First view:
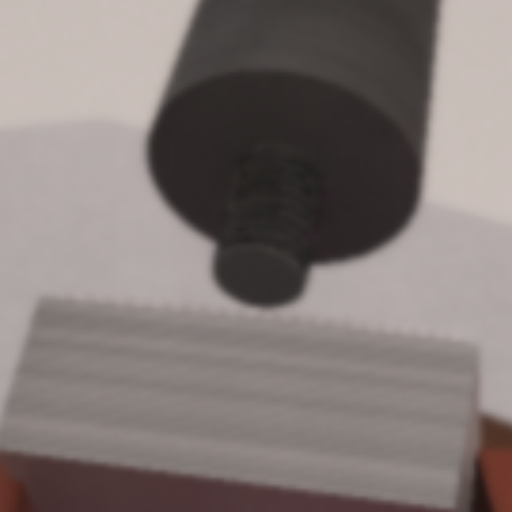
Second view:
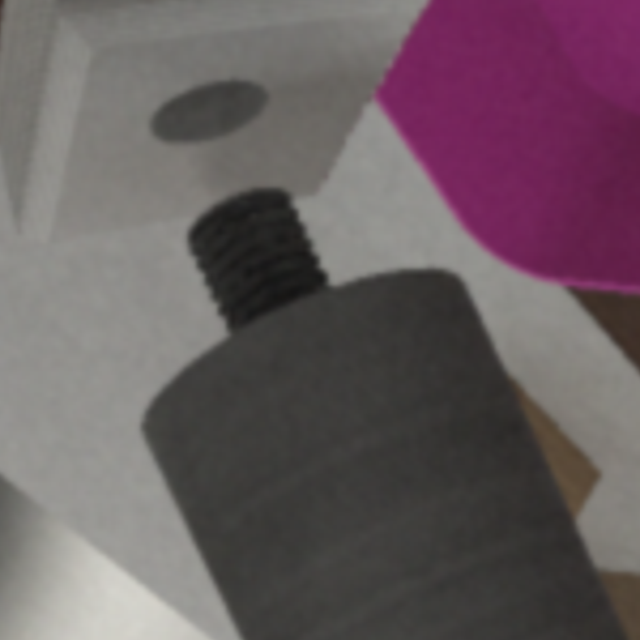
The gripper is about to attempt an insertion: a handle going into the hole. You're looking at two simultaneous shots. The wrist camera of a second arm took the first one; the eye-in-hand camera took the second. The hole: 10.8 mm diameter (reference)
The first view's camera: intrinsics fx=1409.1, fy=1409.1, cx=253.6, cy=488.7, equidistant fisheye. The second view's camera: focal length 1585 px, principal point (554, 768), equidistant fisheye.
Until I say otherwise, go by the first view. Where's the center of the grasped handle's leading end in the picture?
(258, 279)
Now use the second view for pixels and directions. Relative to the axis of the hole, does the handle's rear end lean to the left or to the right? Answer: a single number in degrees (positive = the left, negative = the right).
-7
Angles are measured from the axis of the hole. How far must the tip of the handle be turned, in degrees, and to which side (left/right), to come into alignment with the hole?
7 degrees, right
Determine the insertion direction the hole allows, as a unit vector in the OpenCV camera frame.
[-0.31, -0.95, 0.02]
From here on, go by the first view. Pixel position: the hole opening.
(238, 375)
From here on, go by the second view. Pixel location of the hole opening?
(209, 112)
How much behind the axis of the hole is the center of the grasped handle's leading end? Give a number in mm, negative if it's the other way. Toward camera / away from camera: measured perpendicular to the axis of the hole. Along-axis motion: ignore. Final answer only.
0
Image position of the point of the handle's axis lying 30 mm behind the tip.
(380, 520)
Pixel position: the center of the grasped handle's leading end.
(237, 216)
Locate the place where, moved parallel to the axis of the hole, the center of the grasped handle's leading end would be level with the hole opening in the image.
(205, 112)
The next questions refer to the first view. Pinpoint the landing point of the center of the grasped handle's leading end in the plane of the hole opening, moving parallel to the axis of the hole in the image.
(235, 373)
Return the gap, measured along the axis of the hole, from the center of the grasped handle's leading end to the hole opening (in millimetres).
11 mm
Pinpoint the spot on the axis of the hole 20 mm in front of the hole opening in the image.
(278, 208)
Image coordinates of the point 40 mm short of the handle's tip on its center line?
(317, 25)
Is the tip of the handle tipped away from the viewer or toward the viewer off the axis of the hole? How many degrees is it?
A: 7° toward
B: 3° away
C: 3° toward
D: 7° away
A
